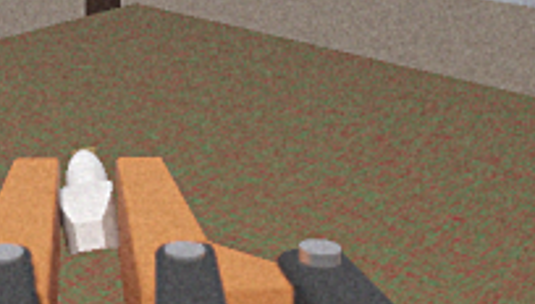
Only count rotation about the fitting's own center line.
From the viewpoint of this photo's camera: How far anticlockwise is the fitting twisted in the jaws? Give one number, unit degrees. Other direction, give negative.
+9.1
